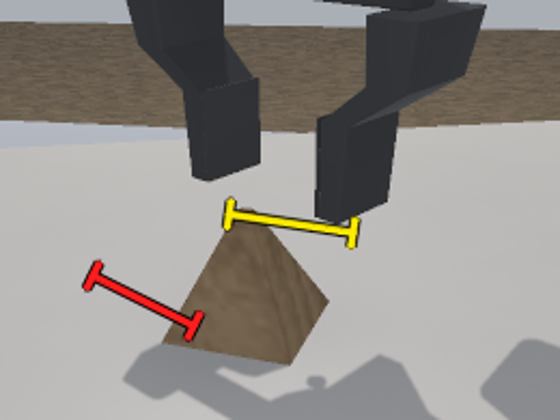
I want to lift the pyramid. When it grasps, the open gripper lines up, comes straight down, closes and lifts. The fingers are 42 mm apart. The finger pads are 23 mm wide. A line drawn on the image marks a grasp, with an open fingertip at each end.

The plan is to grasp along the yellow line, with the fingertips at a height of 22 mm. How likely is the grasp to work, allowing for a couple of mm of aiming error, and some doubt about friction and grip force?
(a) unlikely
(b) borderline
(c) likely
a
